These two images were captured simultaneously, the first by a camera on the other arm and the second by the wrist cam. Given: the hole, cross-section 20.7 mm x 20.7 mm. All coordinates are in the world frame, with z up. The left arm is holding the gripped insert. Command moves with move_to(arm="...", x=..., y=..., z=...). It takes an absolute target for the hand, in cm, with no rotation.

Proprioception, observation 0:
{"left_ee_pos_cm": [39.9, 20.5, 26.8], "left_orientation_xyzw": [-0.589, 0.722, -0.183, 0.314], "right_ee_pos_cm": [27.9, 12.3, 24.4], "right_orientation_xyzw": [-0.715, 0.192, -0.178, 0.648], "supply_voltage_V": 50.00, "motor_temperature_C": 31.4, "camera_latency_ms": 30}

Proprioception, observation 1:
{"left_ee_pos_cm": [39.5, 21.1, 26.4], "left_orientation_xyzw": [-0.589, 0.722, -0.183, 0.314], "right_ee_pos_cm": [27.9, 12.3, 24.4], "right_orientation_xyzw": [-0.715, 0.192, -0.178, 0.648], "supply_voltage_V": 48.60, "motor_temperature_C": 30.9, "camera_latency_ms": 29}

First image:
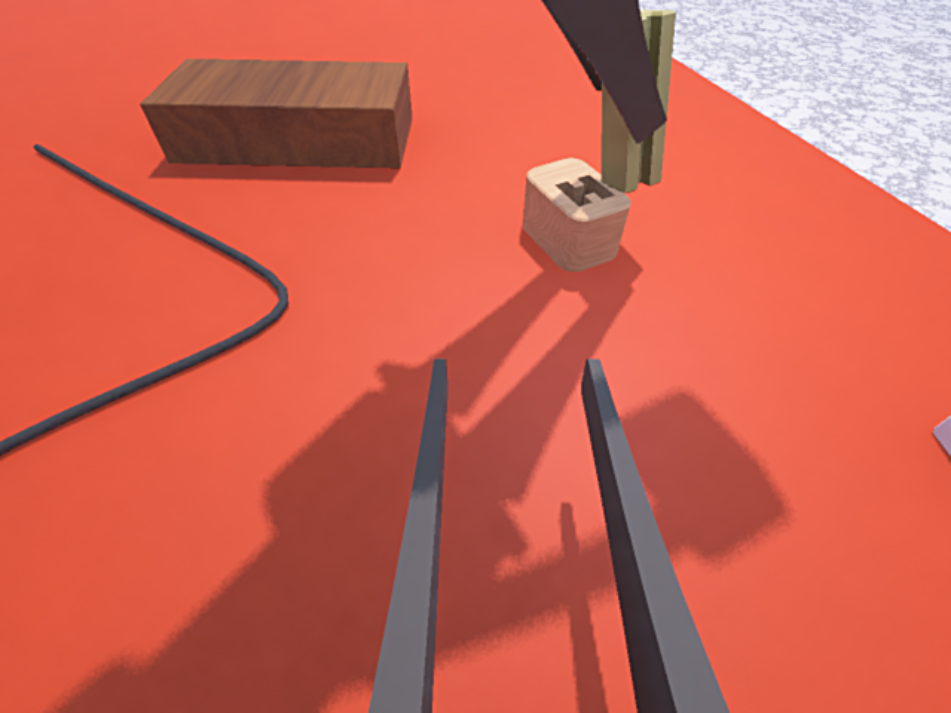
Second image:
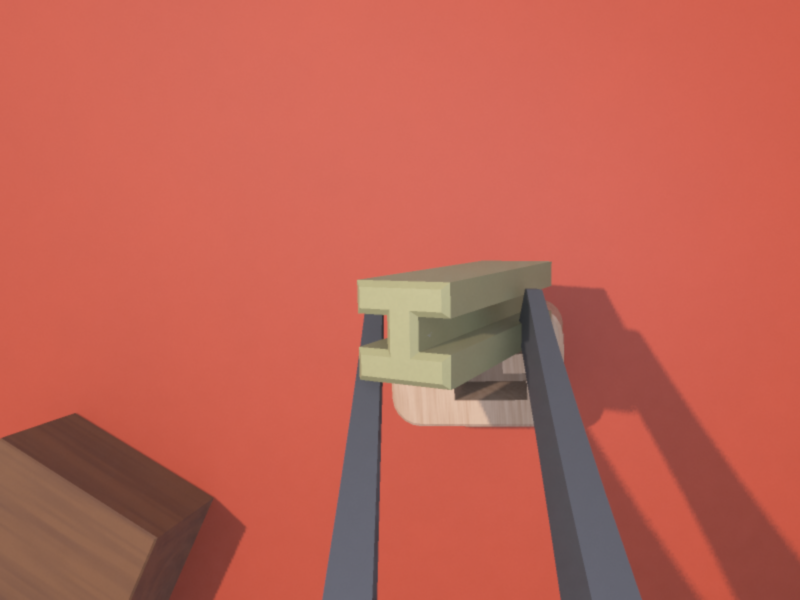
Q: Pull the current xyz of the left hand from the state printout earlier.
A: [39.5, 21.1, 26.4]

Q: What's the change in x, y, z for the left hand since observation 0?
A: [-0.4, 0.6, -0.4]

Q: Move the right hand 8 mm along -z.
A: move_to(arm="right", x=27.9, y=12.3, z=23.6)
